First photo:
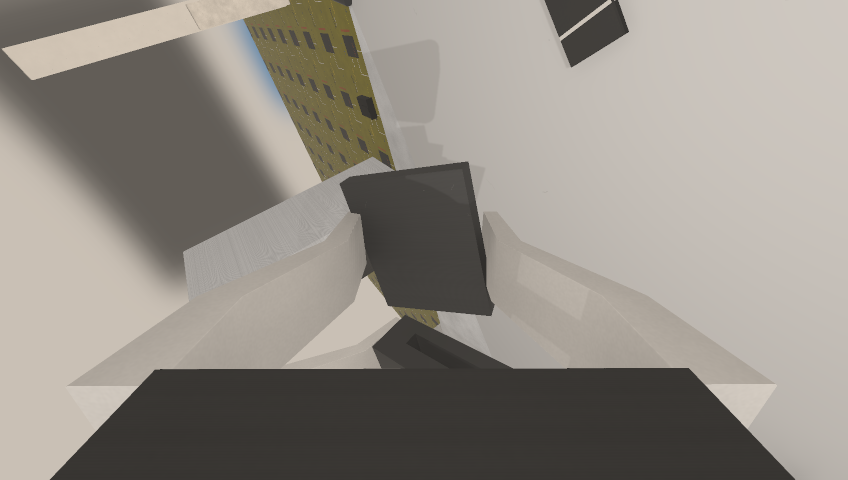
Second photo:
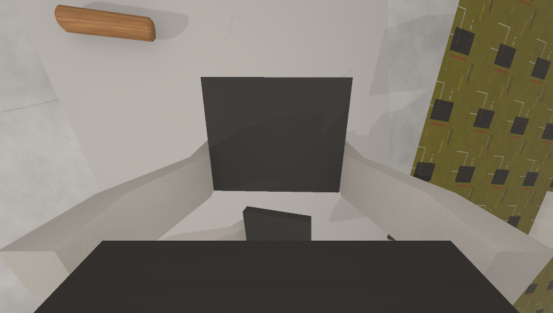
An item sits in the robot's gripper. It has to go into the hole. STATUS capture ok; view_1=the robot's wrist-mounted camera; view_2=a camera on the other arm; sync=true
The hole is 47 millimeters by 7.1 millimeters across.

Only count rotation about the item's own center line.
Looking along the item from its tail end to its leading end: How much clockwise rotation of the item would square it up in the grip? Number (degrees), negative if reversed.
-23
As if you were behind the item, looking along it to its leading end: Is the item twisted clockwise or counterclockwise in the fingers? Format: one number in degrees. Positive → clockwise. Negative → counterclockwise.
23
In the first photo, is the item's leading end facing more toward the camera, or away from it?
away
